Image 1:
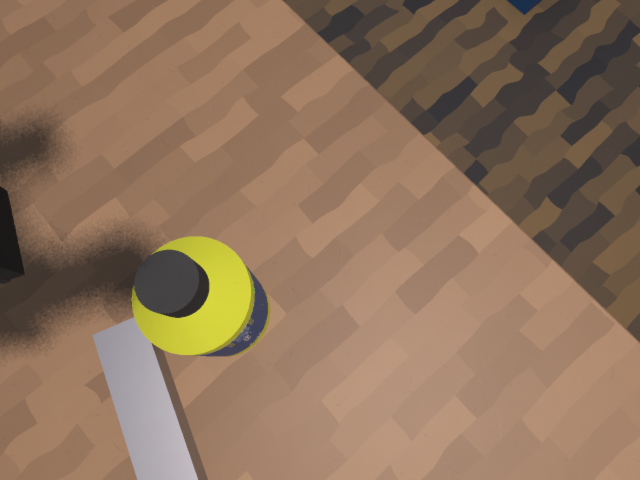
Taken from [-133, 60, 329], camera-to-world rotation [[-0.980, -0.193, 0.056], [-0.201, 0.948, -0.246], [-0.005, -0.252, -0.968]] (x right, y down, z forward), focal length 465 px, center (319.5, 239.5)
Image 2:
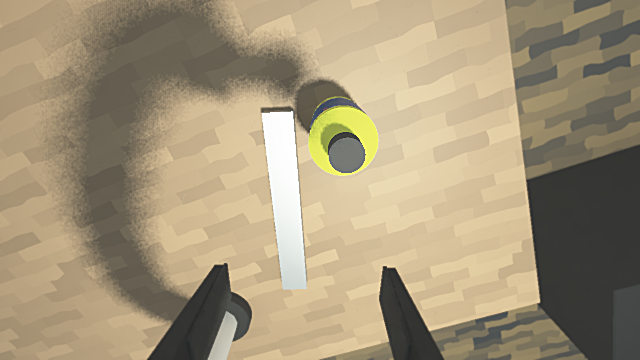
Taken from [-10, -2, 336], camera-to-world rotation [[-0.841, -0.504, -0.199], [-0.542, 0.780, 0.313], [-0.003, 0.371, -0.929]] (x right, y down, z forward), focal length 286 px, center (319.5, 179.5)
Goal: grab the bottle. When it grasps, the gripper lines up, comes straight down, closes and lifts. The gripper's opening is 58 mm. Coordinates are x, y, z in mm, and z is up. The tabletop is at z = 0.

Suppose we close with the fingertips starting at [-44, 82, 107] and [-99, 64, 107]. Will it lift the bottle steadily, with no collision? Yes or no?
No
